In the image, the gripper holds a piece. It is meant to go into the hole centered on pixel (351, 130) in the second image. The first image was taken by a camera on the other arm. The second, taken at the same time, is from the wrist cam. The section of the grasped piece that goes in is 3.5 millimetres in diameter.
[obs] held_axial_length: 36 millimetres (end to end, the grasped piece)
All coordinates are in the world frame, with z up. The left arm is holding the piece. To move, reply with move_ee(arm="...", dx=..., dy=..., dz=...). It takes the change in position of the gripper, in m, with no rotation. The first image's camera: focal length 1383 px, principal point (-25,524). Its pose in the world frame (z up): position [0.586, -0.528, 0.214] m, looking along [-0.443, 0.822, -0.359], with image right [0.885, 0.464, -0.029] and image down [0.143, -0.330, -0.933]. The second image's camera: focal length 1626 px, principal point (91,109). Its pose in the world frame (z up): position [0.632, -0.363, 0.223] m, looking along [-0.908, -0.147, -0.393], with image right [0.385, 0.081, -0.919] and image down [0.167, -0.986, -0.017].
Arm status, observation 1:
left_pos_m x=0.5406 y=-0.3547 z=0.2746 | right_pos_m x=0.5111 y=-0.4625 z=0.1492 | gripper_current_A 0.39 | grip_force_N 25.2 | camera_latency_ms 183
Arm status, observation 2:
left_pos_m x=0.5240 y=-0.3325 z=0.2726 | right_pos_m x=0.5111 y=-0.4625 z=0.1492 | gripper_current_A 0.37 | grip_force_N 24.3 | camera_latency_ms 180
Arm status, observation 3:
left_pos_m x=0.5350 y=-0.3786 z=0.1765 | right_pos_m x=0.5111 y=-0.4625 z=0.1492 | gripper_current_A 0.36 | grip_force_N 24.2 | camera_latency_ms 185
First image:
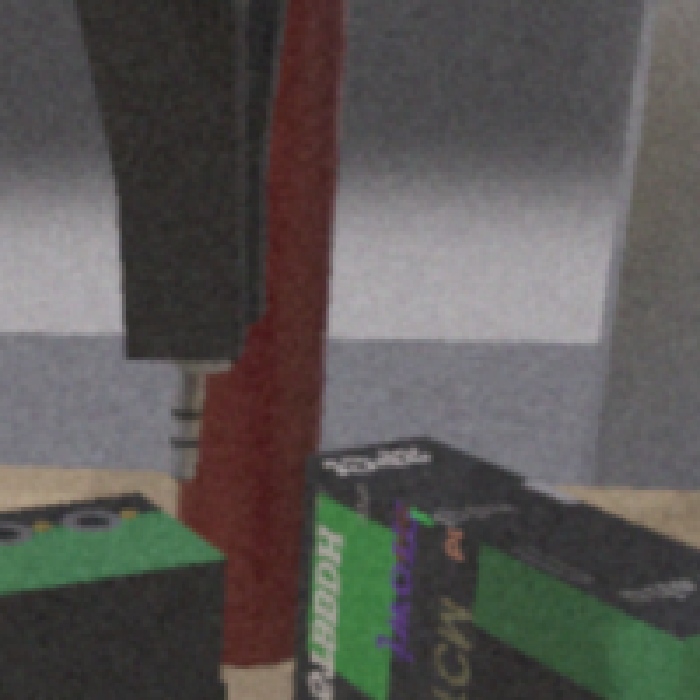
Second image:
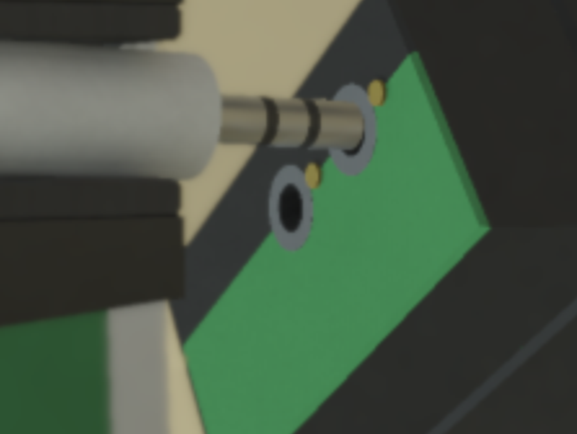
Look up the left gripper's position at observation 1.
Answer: x=0.5406 y=-0.3547 z=0.2746
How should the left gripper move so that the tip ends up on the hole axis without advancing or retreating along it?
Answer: move_ee(arm="left", dx=-0.0104, dy=-0.0021, dz=0.0000)
